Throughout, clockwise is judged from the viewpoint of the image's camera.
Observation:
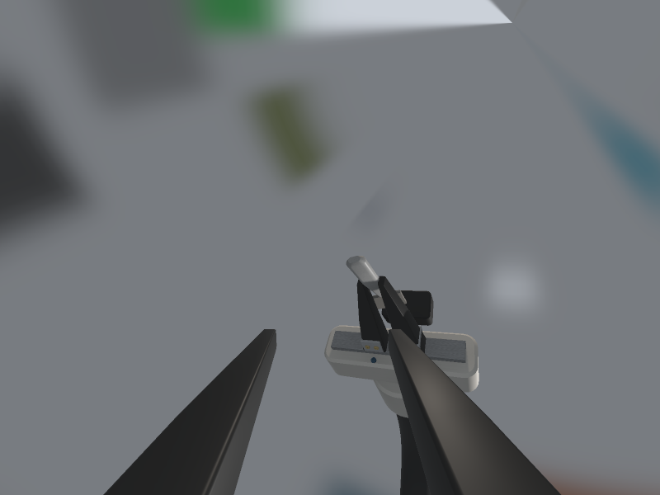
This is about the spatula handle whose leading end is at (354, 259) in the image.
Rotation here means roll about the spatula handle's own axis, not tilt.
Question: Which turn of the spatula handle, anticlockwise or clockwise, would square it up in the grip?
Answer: clockwise
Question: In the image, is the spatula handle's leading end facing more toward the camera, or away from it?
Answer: toward
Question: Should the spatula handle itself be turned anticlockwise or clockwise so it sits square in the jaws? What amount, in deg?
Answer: clockwise, 15°
